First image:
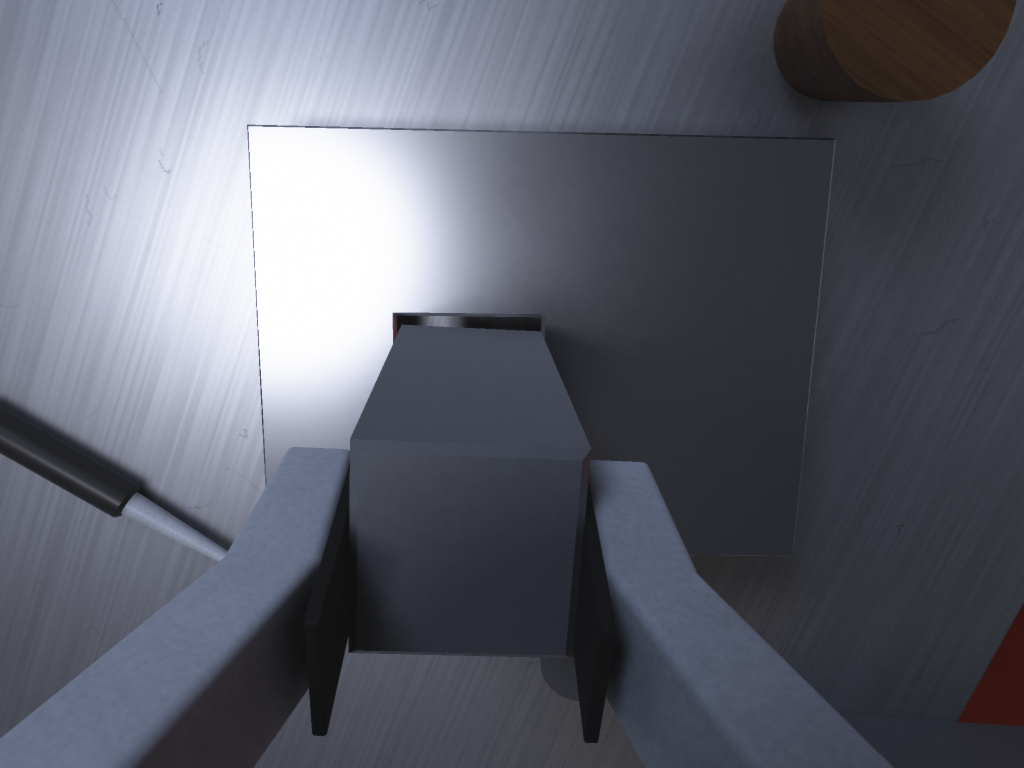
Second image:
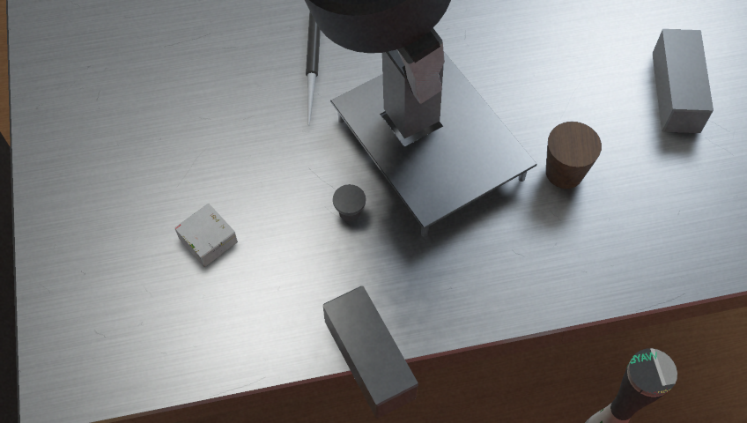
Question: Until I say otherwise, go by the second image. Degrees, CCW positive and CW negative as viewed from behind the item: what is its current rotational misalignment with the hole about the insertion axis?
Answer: -2°

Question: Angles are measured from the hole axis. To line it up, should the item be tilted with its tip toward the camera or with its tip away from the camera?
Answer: Tilt it 2° with its tip toward the camera.

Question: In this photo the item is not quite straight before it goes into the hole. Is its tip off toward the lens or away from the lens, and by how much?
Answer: Away from the lens, 2°

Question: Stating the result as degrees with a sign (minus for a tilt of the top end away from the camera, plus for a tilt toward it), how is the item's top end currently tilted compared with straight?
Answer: +2°

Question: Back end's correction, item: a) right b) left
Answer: a
